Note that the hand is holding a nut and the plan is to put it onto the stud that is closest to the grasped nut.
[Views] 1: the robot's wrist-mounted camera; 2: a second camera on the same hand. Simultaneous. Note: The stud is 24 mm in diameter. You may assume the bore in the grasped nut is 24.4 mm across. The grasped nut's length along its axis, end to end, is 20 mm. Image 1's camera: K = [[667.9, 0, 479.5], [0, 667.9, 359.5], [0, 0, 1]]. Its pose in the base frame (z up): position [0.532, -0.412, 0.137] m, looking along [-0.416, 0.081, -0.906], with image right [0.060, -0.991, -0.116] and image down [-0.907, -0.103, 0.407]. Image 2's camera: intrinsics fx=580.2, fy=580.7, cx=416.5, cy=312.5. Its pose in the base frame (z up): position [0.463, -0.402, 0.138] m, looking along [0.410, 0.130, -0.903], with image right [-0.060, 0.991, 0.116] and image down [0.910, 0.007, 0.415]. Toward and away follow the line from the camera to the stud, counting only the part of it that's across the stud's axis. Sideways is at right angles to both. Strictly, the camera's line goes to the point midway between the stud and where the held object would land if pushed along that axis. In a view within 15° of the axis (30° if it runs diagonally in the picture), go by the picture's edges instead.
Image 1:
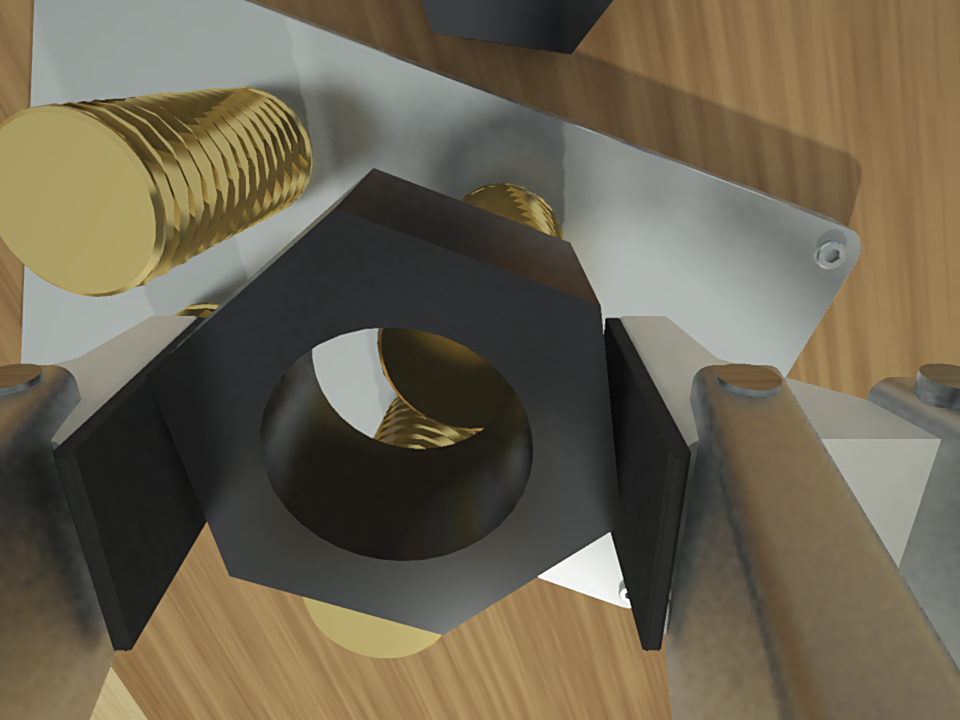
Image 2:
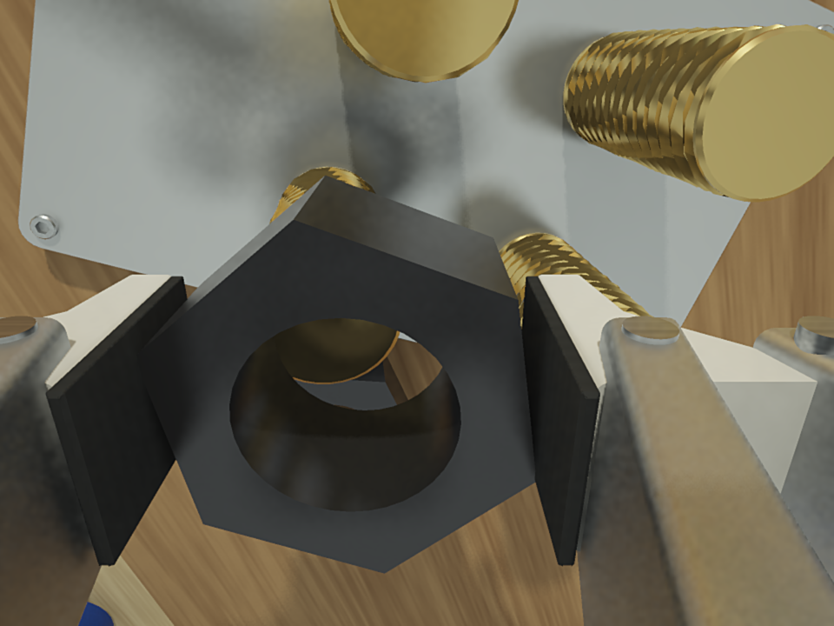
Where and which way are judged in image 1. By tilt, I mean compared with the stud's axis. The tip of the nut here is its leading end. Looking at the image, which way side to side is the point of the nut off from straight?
Left
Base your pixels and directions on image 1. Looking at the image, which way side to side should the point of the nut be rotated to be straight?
Right
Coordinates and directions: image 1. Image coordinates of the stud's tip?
(467, 352)
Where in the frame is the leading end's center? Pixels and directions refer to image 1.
(416, 359)
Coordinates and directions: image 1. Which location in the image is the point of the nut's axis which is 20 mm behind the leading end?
(397, 451)
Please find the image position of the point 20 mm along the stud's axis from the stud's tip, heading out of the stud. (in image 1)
(439, 434)
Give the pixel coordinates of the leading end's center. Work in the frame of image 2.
(362, 335)
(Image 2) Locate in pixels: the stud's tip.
(323, 317)
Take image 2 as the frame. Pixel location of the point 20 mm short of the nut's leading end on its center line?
(346, 420)
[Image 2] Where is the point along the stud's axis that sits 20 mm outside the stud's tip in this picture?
(318, 392)
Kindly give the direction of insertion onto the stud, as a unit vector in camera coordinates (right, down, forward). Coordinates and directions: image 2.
[-0.12, -0.41, 0.90]
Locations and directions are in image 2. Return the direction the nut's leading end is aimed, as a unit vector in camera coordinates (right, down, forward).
[0.00, -0.41, 0.91]
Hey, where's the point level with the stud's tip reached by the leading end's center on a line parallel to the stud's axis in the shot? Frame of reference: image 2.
(361, 320)
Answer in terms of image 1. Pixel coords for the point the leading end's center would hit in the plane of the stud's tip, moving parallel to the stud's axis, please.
(424, 344)
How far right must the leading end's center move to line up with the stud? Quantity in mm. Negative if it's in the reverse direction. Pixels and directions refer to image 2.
-5.4
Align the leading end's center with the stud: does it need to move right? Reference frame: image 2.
no
